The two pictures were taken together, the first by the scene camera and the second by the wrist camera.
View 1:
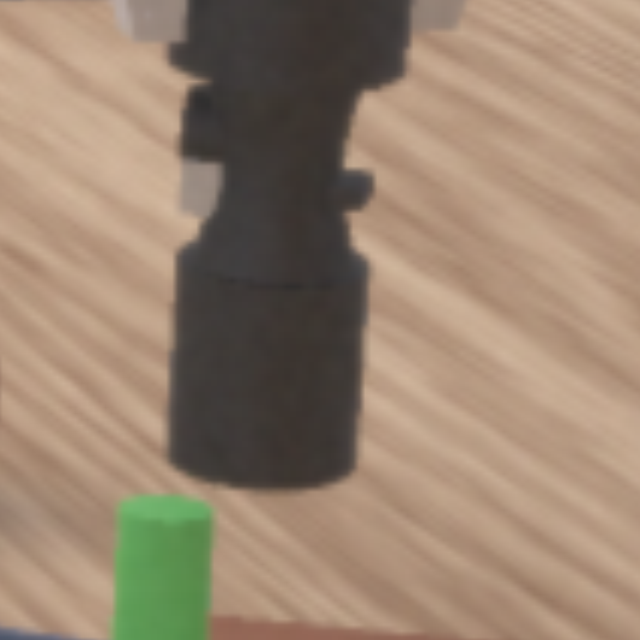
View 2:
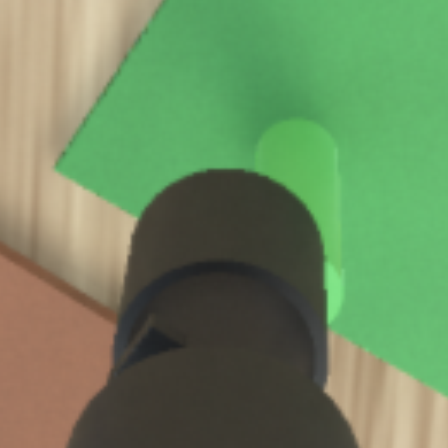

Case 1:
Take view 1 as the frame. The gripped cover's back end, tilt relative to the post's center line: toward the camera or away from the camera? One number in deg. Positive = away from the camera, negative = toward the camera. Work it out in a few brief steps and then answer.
If it were straight, the gripped cover would be seen about 75° from end-on
It's seen about 72° from end-on
Its back end leans 75 - 72 = 3° toward the camera, so its leading end points away from the camera
So: -3
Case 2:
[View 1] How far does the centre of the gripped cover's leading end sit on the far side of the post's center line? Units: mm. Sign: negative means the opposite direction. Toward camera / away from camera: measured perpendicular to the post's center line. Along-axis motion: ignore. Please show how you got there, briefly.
View 1: leading end at (260, 462), post at (166, 507)
View 2: leading end at (226, 258), post at (295, 293)
Let g be the gap along the axis, d the offset away from view 1's camera, and s the offset to the right in view 1
s ≈ 7.9 mm
In view 1 it looks 4.3 mm out along the axis: 0.96 g + 0.27 d = 4.3
In view 2 it looks -2.9 mm out along the axis: 0.48 g + 0.8 d - 0.37 s = -2.9
Solving: g = 5.4 mm, d = -3.2 mm
So: -3.2
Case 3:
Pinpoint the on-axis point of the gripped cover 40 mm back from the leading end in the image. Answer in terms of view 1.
(289, 14)
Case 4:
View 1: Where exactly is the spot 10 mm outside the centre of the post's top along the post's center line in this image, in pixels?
(171, 396)
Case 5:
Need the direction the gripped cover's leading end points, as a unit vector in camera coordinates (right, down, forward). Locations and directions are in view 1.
[-0.06, 0.95, 0.30]
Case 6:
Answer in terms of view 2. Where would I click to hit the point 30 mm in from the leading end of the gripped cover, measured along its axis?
(215, 440)
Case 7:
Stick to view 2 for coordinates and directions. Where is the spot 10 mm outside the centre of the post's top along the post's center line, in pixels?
(294, 352)
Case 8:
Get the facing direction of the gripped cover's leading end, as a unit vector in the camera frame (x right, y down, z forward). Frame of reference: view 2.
[0.02, -0.24, 0.97]
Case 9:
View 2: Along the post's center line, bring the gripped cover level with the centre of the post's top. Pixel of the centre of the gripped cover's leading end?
(229, 228)
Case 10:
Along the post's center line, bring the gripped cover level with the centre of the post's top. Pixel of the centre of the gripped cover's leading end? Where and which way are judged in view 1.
(257, 522)
